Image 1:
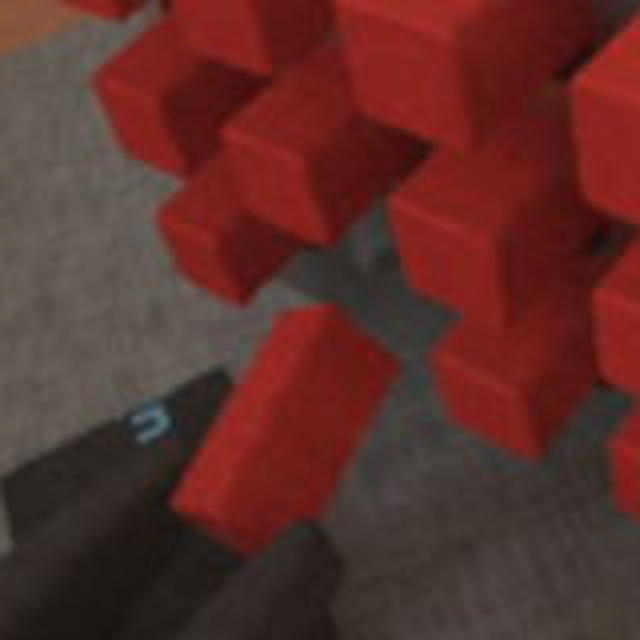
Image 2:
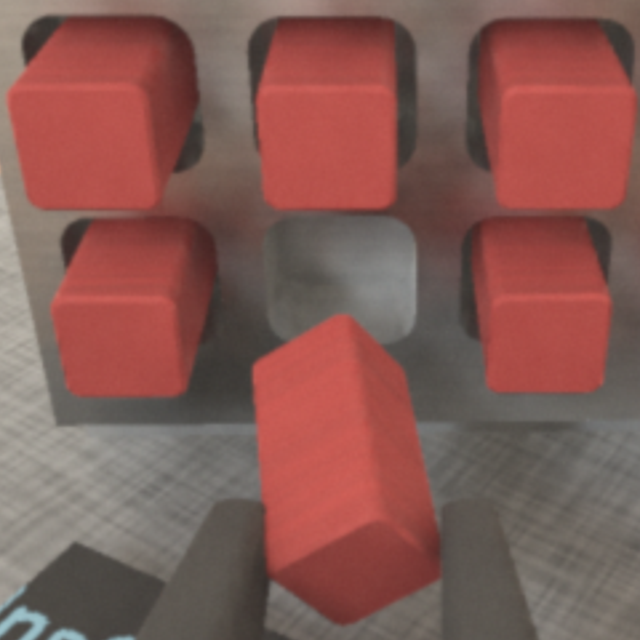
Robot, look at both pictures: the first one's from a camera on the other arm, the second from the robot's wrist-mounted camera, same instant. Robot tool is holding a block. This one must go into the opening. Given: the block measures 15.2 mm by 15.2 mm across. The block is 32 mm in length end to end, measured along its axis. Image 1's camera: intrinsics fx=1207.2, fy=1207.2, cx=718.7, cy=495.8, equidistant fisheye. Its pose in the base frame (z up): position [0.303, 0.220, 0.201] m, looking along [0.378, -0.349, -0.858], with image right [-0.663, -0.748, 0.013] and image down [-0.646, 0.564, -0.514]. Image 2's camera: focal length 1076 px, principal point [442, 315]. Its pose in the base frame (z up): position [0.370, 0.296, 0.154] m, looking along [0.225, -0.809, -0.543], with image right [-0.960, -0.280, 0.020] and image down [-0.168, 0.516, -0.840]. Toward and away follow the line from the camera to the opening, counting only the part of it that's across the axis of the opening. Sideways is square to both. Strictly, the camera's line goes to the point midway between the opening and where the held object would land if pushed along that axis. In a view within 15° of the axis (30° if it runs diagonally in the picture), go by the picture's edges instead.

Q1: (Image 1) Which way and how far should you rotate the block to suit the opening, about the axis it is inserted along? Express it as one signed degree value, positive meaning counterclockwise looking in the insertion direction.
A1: -32.9°
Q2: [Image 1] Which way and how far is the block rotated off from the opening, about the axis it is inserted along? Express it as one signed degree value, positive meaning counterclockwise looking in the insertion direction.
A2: +32.9°
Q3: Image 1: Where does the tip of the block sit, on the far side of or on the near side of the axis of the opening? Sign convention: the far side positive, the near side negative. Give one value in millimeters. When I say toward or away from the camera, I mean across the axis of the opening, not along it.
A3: 5
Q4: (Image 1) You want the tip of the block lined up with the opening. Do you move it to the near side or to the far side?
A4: near side
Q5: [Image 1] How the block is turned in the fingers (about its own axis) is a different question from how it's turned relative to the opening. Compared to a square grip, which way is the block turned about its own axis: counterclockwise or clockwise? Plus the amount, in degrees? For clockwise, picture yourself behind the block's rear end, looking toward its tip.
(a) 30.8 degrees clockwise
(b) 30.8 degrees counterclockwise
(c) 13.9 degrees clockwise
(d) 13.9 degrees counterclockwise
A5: b
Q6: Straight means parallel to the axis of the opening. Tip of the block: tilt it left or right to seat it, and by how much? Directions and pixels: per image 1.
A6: Right by 11.4°
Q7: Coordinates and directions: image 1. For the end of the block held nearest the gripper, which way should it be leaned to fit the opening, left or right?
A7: left
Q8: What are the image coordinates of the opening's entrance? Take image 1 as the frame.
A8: [398, 252]
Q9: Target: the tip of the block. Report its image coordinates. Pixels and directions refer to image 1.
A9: [341, 336]
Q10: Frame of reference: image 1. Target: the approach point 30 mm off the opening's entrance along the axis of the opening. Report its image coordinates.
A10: [260, 403]
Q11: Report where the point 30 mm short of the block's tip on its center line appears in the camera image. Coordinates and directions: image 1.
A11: [238, 522]
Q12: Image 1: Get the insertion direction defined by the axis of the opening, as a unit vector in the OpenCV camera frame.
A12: [0.50, -0.74, 0.45]
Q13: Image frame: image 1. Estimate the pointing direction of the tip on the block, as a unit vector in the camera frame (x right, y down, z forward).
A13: [0.37, -0.86, 0.35]
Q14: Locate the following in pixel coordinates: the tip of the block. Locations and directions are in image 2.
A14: [329, 369]
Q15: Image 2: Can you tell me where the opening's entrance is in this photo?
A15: [340, 282]
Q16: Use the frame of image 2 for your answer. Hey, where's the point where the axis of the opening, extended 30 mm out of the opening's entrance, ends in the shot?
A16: [331, 418]
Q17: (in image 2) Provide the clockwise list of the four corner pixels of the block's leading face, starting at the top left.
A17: [252, 364], [343, 311], [403, 373], [316, 422]
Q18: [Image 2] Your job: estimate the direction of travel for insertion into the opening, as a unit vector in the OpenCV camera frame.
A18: [-0.04, -0.54, 0.84]
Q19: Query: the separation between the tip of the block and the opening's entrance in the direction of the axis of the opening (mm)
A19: 13 mm
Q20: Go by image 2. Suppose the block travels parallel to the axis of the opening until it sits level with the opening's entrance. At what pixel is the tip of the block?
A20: [334, 313]
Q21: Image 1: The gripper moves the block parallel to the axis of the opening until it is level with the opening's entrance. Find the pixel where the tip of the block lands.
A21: [399, 273]
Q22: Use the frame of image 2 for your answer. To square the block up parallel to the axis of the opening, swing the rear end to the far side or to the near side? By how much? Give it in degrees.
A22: near side, 7.5 degrees
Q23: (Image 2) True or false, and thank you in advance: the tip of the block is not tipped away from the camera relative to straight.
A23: True
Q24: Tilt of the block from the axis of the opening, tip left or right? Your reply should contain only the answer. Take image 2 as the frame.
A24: left
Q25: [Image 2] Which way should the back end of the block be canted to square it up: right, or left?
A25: It should be canted left.
